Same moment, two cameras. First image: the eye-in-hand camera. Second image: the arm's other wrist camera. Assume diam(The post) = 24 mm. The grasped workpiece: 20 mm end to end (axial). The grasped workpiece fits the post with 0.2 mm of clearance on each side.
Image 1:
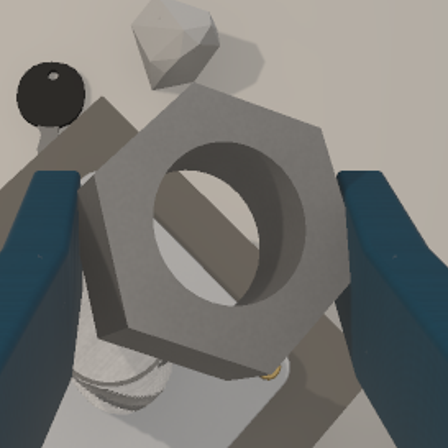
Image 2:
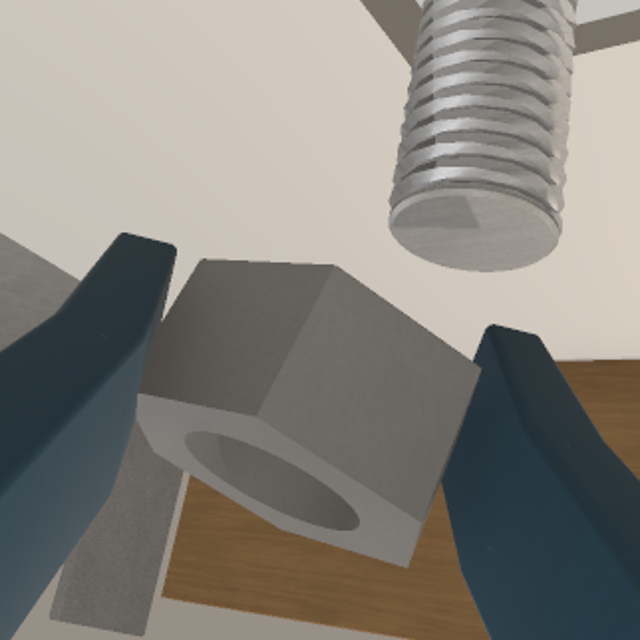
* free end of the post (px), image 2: (471, 236)
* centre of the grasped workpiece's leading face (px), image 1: (191, 242)
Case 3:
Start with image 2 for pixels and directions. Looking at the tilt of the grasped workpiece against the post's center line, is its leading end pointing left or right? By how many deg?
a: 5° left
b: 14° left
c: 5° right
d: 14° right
d
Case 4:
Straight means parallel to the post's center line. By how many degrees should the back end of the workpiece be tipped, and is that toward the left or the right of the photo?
14°, toward the right.
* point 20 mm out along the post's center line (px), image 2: (455, 375)
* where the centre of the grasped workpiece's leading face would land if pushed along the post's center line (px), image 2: (355, 239)
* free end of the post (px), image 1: (110, 316)
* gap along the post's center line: 16.9 mm
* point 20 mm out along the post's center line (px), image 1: (105, 297)
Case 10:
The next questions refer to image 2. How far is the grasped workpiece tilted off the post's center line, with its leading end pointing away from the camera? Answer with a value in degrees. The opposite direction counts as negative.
6
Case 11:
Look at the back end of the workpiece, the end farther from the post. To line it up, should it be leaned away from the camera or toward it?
Away
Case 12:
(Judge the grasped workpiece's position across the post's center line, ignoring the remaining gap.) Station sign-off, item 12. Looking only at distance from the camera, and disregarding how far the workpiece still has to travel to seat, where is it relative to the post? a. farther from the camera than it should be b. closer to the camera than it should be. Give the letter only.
a
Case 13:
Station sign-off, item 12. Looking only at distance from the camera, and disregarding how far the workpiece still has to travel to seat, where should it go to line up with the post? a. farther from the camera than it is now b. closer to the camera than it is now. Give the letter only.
b
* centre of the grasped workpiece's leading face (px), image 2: (336, 348)
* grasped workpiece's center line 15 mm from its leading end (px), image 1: (219, 227)
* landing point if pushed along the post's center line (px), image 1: (188, 262)
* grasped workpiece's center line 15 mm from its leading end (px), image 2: (288, 445)
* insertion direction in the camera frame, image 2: [0.18, -0.89, 0.41]
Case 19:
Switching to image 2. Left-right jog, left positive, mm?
-15.9 mm
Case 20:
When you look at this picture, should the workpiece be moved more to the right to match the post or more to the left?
right
